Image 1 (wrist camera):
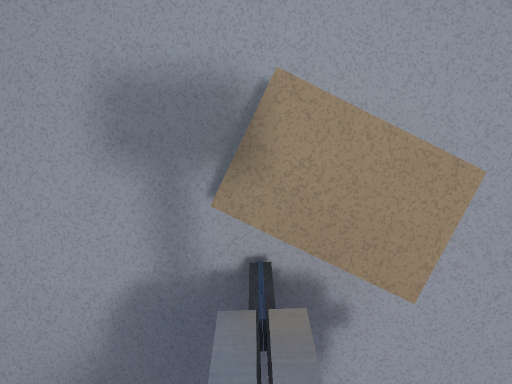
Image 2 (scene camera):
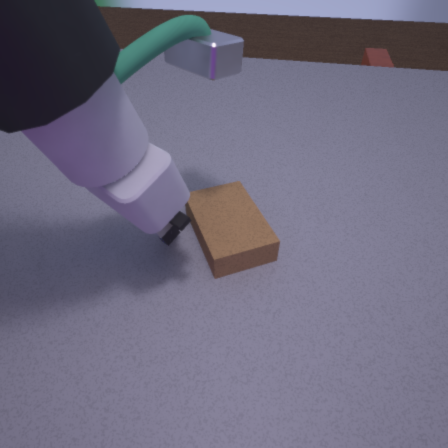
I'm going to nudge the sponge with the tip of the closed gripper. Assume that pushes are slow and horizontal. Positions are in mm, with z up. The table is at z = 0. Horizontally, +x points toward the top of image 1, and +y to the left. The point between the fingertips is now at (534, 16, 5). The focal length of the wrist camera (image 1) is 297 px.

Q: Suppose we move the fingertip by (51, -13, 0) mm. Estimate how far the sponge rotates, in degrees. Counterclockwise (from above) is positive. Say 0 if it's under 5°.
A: -30

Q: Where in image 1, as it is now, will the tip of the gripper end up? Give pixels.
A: (289, 169)

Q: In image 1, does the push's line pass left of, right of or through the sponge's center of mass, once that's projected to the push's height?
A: Left of it
